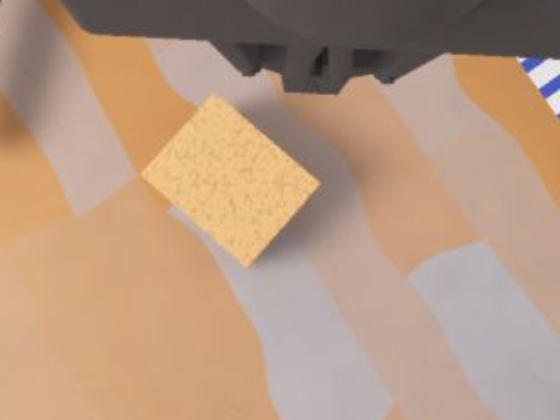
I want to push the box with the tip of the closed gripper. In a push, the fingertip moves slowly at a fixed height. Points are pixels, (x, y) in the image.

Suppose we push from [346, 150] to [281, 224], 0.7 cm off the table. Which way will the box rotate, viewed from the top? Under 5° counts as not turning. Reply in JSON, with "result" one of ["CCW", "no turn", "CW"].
{"result": "CW"}
